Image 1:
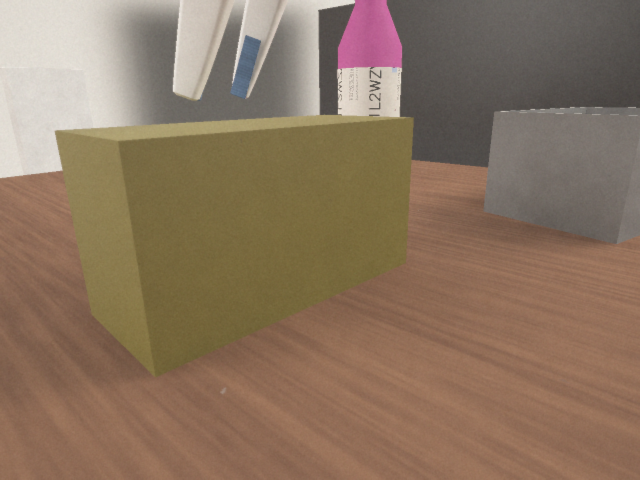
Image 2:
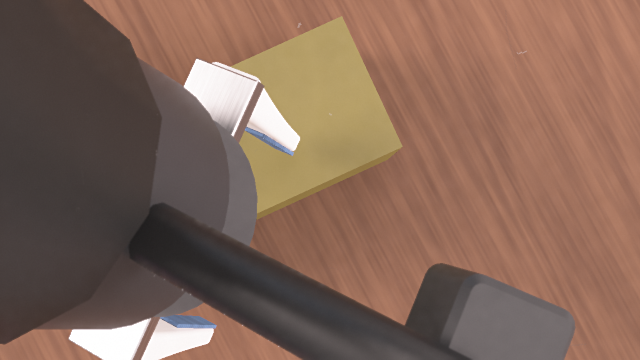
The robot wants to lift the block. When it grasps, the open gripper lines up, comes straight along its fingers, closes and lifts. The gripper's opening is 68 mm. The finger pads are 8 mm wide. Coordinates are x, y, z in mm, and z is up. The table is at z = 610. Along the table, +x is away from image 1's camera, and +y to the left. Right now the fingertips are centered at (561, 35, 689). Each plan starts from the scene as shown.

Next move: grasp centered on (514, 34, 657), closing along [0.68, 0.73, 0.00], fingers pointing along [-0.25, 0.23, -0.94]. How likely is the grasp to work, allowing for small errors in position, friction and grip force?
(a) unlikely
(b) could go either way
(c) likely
c

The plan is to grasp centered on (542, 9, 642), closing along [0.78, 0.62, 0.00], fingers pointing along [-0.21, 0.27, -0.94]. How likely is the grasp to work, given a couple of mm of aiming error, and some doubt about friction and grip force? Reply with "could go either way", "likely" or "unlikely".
likely

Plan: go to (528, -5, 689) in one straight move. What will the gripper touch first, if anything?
Nothing
